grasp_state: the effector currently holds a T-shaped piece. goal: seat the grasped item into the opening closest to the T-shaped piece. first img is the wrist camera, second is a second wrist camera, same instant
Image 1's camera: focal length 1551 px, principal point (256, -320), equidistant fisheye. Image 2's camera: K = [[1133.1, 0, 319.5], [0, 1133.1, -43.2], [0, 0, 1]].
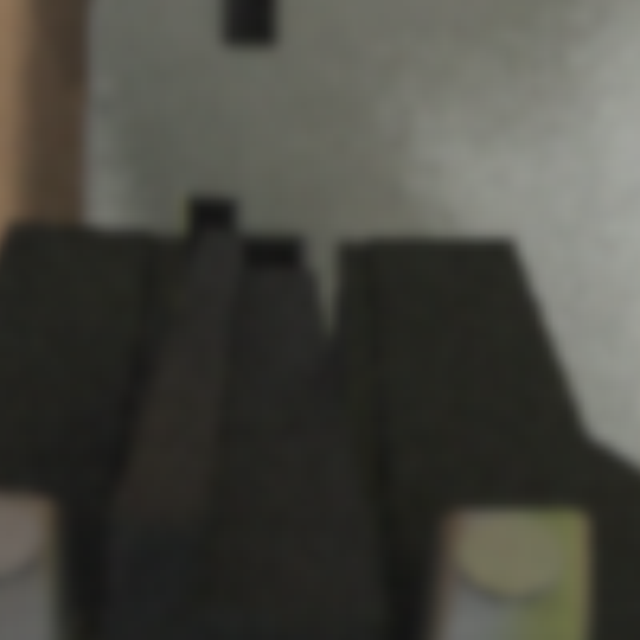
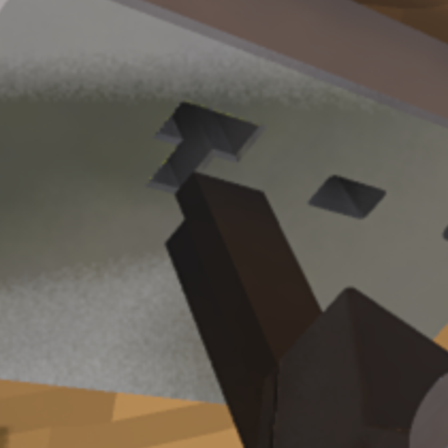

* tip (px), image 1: (258, 284)
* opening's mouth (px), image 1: (244, 257)
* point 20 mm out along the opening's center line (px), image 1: (239, 298)
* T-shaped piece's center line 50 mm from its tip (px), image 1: (253, 457)
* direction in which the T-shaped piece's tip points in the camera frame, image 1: [0.01, 0.23, 0.97]
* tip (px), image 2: (200, 210)
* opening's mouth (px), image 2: (195, 152)
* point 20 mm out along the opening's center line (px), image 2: (267, 315)
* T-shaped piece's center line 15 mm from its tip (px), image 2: (256, 341)
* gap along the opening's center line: 7 mm
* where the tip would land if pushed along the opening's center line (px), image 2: (178, 159)
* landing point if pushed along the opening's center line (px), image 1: (259, 271)
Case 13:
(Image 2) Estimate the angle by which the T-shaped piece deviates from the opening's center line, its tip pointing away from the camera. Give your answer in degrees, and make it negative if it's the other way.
0
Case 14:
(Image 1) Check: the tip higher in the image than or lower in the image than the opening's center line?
lower
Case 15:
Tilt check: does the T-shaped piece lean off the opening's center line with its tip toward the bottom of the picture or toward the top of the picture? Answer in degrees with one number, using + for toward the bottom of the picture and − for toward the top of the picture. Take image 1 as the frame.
0
